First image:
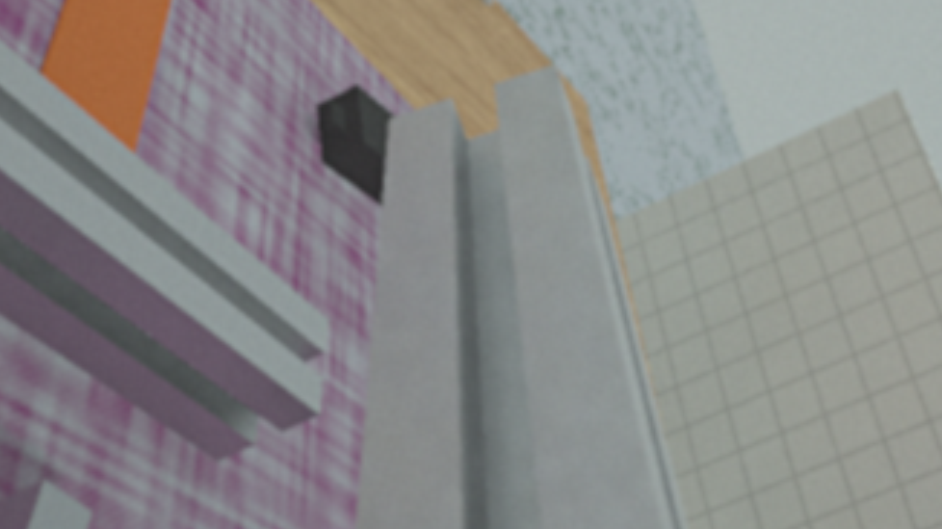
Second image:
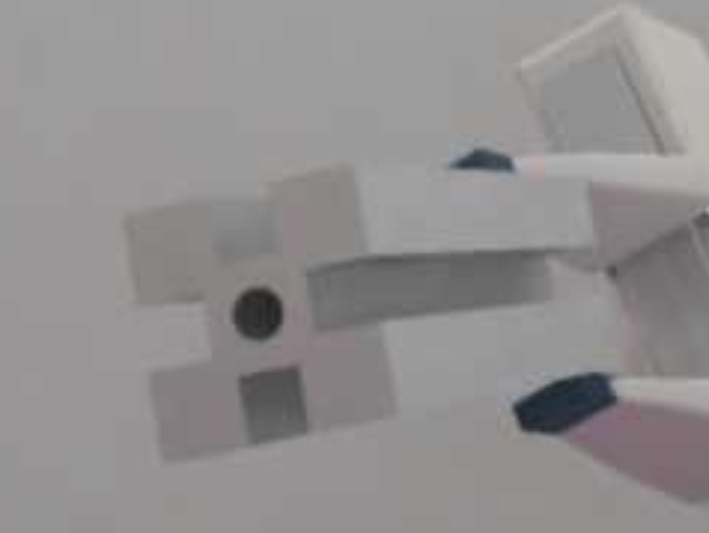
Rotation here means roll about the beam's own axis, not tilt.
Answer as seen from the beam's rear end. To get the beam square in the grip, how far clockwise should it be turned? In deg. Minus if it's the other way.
15

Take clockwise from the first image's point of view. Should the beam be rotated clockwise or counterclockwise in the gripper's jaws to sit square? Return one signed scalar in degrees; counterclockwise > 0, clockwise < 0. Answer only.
-15

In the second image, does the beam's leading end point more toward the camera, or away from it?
toward
